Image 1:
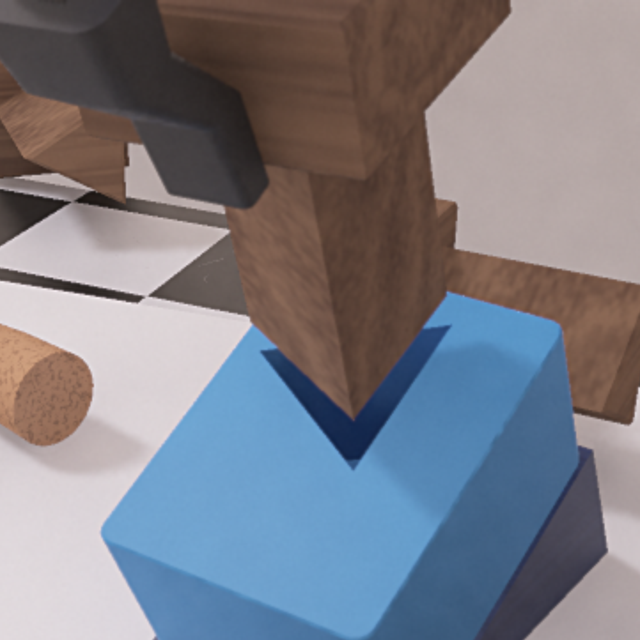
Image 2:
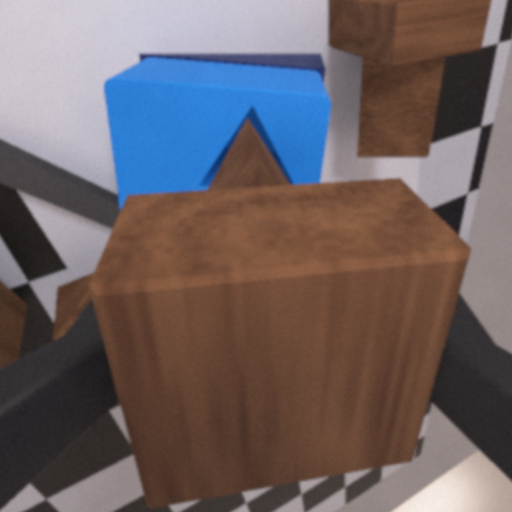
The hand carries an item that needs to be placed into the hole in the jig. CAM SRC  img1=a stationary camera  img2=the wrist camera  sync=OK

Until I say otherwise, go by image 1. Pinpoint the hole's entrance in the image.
[354, 380]

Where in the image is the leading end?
[350, 349]

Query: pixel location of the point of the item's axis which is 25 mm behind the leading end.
[330, 234]

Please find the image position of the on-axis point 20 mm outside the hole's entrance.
[332, 306]

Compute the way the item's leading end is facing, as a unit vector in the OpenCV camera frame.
[0.16, 0.71, 0.68]

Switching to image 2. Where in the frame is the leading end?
[248, 176]

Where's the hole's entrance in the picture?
[249, 163]

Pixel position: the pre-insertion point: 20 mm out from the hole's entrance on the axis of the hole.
[244, 190]

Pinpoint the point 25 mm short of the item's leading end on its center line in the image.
[256, 215]

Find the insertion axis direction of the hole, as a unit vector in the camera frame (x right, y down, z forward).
[0.02, -0.45, 0.89]

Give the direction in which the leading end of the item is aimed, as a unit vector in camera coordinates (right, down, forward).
[-0.16, -0.42, 0.89]

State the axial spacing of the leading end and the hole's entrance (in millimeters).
8.5

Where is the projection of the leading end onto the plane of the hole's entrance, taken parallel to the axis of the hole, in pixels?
[251, 165]

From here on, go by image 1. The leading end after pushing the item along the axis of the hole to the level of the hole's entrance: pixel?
[359, 380]

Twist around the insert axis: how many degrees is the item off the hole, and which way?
4°, counterclockwise

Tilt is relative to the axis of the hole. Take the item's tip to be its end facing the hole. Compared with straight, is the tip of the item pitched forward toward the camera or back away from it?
The tip is pitched forward toward the camera.

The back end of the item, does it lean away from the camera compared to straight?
Yes

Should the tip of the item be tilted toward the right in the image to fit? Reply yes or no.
yes

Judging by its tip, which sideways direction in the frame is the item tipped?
Left

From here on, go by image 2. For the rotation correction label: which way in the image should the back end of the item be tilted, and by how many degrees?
Left, 9°

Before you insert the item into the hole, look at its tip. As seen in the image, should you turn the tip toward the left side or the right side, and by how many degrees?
The right side, 9 degrees
